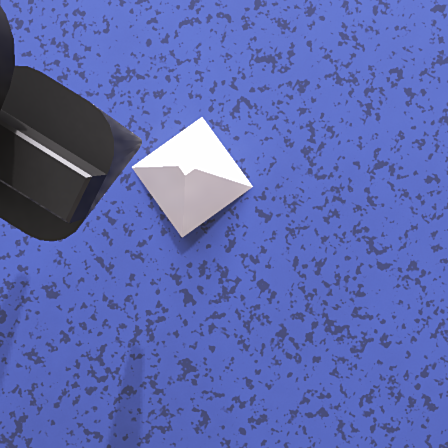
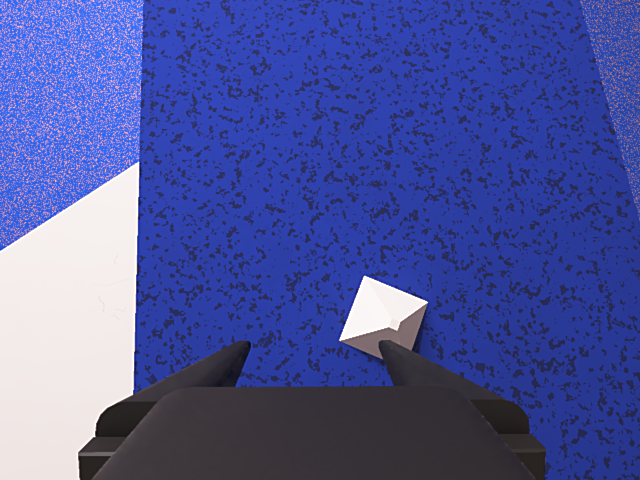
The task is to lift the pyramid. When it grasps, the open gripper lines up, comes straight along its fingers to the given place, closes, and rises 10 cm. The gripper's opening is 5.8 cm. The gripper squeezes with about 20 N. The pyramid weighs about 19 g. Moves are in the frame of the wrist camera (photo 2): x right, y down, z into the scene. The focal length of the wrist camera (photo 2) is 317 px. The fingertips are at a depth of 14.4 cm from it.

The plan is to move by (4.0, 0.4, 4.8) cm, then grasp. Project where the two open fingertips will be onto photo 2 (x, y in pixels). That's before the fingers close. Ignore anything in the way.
(334, 325) and (429, 325)

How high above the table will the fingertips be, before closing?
1.7 cm

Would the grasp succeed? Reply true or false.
false

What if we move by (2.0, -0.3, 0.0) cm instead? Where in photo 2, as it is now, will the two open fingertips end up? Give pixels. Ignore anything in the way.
(295, 338) and (422, 338)

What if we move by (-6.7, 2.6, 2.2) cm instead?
(131, 381) and (242, 381)

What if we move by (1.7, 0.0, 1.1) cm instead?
(290, 338) and (409, 337)

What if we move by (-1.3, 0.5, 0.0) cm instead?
(221, 356) and (349, 355)
